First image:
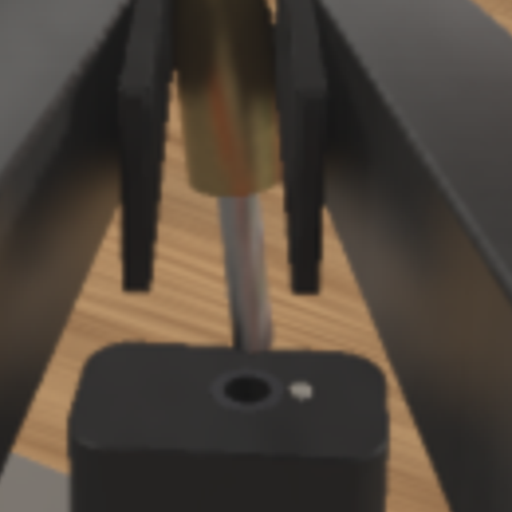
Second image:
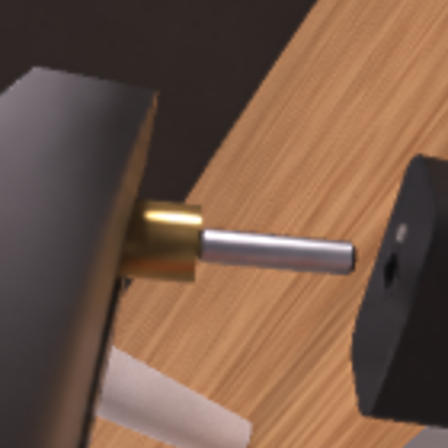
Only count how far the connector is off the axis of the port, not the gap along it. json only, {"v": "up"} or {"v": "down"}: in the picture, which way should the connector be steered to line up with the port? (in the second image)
{"v": "down"}
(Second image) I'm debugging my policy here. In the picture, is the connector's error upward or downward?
Upward
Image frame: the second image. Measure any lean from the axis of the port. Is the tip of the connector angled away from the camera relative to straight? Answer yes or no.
no
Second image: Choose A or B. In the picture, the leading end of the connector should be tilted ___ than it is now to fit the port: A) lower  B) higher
A
